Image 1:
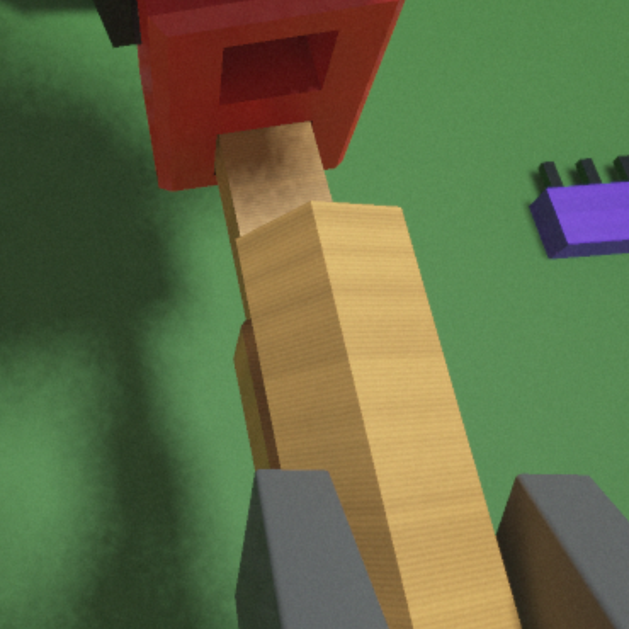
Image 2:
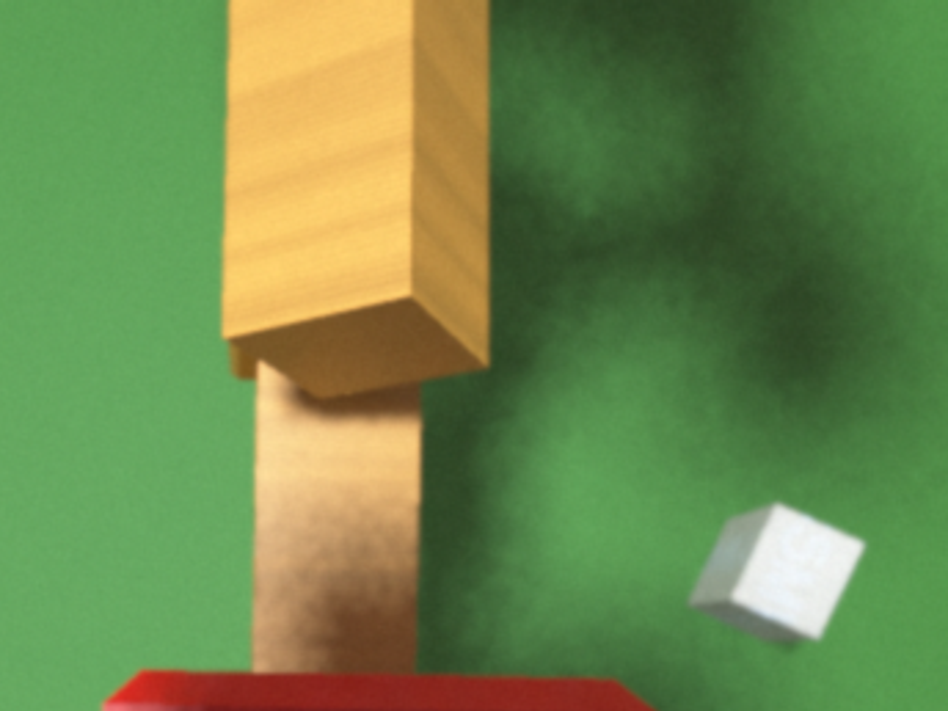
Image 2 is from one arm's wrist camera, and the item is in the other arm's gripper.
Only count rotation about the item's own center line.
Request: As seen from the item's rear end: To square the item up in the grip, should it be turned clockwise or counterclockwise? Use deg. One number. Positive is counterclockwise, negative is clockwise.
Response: 24
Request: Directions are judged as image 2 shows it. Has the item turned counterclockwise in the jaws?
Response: Yes
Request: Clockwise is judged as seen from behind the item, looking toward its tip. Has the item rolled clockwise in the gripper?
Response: Yes
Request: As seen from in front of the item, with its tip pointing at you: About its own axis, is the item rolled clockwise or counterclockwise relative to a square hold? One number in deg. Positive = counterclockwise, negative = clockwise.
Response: 24
